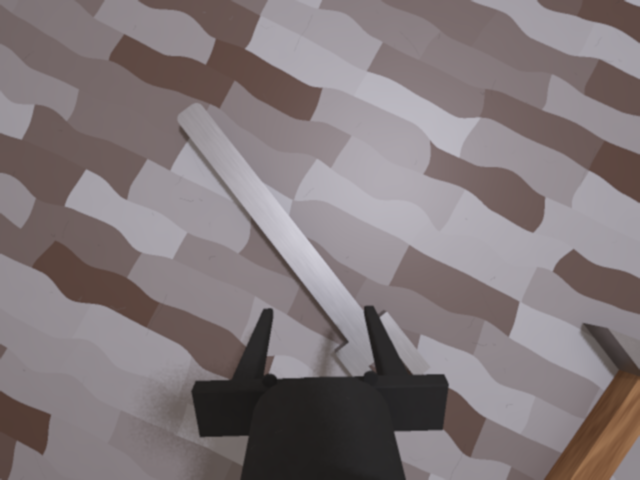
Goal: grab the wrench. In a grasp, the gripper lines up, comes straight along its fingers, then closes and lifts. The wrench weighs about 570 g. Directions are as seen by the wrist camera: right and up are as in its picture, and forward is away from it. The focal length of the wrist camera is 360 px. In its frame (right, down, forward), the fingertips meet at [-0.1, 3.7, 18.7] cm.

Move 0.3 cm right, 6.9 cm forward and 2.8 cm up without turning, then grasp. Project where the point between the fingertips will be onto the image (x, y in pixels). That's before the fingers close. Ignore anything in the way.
[322, 253]

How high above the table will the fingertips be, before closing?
0.9 cm

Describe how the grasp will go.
A finger hits the wrench on the way in.
